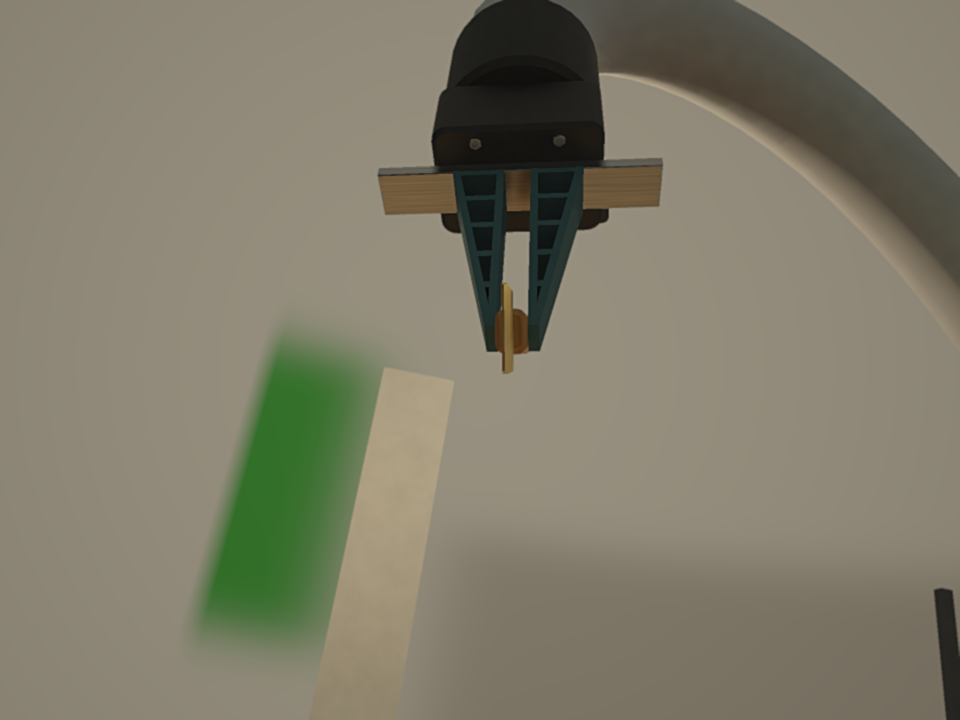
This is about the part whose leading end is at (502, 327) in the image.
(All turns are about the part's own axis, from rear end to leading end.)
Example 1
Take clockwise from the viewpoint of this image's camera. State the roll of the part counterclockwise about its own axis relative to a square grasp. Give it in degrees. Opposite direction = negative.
0
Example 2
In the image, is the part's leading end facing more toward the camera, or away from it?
toward
